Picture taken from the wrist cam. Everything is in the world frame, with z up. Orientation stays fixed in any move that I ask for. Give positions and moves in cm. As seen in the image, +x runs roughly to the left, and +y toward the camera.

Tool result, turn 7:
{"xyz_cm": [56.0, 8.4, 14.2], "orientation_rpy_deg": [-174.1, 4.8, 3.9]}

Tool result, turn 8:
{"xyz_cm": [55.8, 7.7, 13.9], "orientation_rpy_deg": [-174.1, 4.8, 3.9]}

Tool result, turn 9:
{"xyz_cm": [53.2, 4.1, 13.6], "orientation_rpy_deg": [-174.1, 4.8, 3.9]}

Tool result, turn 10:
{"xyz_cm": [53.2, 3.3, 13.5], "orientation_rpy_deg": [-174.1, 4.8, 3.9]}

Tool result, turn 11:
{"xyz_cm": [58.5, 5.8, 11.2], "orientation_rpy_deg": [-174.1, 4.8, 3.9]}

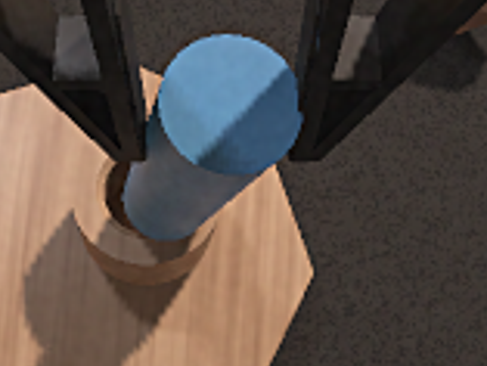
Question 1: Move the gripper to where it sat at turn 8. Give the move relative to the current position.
[-2.7, 1.9, 2.7]

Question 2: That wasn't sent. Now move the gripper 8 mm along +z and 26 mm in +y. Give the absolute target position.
[58.5, 8.4, 12.0]

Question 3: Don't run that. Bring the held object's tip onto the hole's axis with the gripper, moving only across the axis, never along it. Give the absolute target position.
[59.0, 5.5, 11.2]
